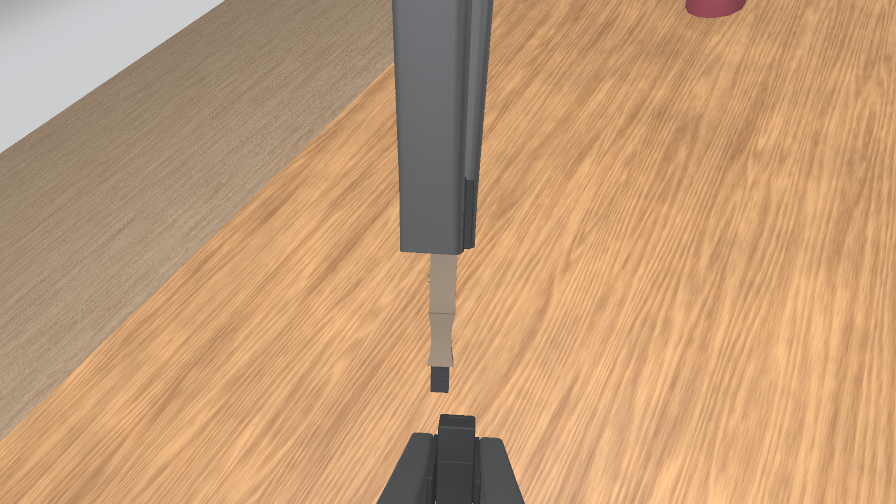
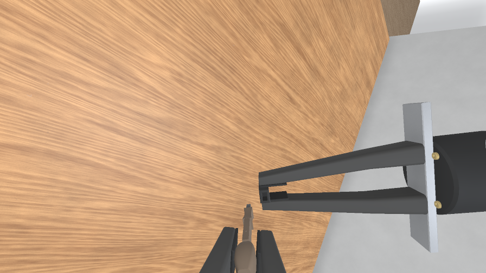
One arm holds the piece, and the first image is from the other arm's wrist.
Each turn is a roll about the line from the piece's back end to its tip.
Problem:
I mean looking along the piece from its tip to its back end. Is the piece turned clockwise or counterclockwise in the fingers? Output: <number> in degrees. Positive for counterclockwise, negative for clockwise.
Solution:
-12

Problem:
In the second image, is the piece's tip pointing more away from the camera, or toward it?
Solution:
Away
